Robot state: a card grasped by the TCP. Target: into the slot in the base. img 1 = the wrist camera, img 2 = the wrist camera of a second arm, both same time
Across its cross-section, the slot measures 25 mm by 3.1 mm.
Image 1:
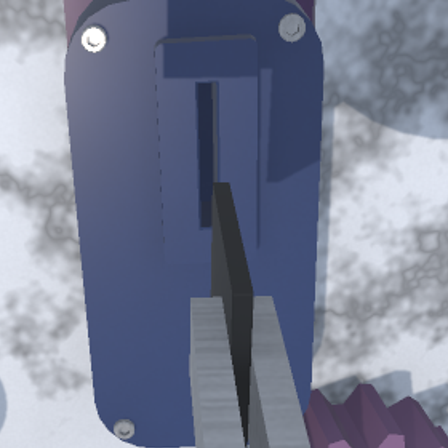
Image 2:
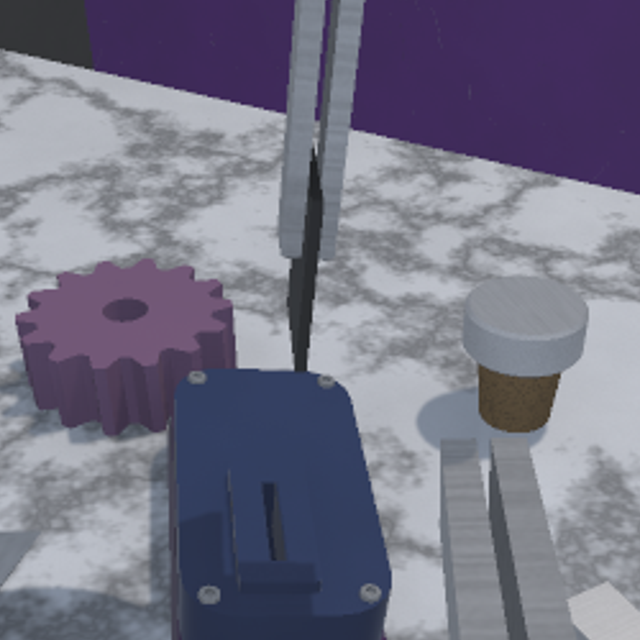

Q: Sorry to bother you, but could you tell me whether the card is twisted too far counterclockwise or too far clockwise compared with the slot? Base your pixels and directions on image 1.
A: Clockwise
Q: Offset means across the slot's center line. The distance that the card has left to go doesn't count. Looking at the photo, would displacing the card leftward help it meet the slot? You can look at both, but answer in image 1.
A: No
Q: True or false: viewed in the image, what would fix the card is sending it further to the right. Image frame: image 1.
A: True
